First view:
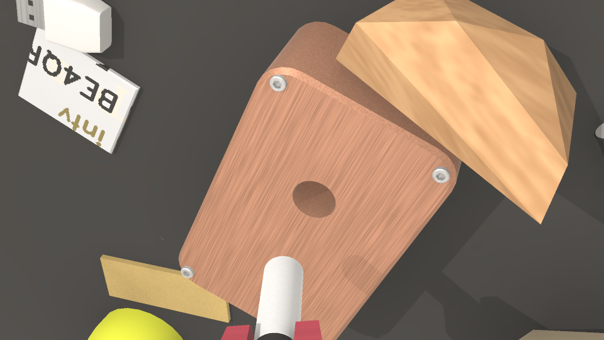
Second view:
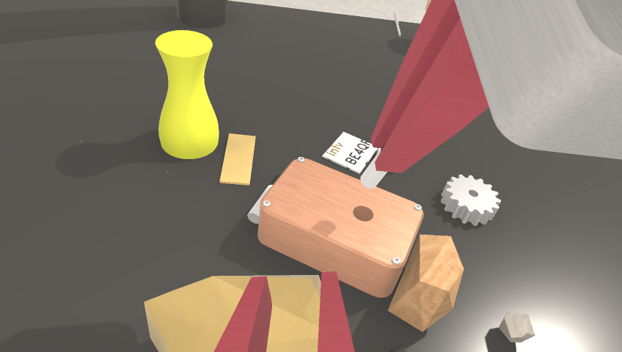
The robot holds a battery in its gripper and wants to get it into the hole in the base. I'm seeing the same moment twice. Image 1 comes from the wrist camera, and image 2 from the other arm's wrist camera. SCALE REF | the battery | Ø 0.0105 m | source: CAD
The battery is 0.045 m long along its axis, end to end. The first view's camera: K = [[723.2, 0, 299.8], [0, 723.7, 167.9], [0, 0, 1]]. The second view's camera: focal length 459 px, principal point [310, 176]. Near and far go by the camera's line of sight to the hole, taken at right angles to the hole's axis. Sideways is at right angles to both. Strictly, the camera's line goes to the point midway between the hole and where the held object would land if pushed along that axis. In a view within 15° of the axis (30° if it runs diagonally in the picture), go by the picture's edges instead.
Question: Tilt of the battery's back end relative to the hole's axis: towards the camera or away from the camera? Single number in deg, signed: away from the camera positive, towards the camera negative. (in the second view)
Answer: -13
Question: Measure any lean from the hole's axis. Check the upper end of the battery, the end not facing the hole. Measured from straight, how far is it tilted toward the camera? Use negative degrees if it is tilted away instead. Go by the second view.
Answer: 13°
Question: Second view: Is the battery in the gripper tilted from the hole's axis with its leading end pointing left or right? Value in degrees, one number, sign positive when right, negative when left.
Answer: -12
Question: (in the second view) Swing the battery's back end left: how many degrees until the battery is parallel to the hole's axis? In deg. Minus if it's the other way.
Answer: +12
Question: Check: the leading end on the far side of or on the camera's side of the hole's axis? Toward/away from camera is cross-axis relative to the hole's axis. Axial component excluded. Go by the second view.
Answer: Camera's side
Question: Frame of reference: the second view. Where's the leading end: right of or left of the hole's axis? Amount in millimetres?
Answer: 2.8 mm left
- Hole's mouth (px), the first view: [313, 199]
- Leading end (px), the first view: [283, 271]
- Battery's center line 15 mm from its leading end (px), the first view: [280, 306]
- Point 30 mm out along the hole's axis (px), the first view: [280, 266]
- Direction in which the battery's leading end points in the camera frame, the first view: [0.04, -0.45, 0.89]
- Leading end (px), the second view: [368, 181]
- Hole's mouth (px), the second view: [363, 213]
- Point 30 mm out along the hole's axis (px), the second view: [373, 179]
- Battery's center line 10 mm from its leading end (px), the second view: [374, 172]
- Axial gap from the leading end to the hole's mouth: 28.6 mm
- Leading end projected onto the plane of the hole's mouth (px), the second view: [358, 213]
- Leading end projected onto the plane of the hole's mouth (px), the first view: [315, 208]
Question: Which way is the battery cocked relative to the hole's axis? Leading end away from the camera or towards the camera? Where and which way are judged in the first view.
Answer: Away
